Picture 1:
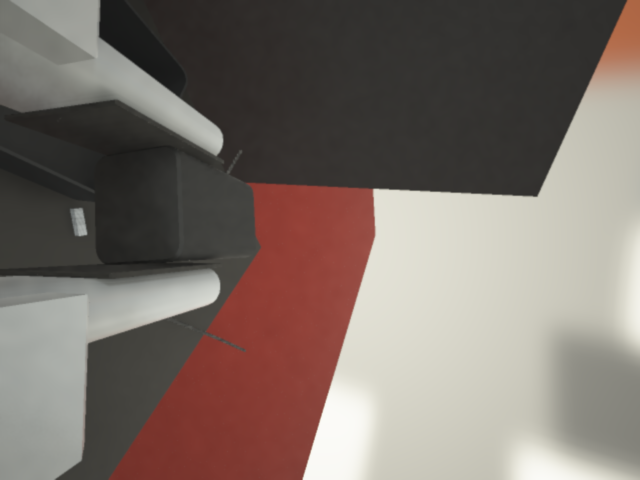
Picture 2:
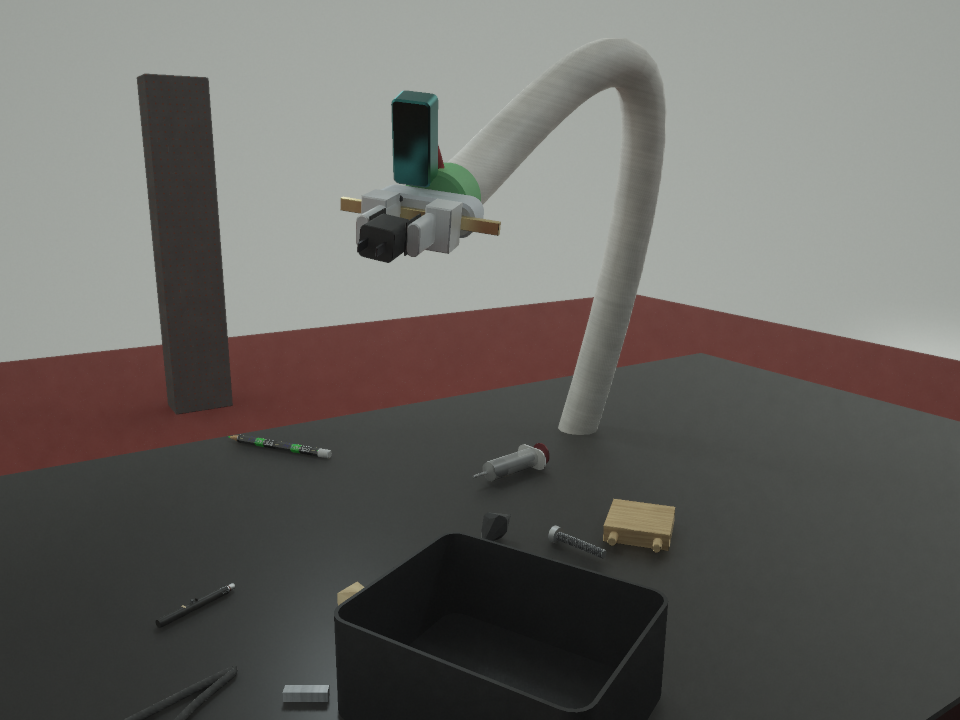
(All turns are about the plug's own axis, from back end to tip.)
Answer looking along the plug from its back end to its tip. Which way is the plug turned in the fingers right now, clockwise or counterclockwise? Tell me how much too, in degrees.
counterclockwise, 3.9 degrees
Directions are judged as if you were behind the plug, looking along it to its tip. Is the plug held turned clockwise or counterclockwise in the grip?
counterclockwise
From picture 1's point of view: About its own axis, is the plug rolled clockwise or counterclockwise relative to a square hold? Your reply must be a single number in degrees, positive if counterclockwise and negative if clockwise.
+3.9
